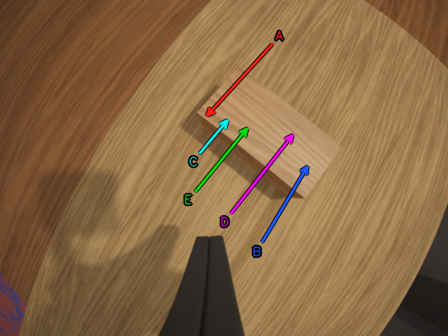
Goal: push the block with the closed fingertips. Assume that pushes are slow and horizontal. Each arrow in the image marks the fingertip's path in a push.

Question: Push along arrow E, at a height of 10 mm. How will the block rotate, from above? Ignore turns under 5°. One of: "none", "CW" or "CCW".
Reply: CW
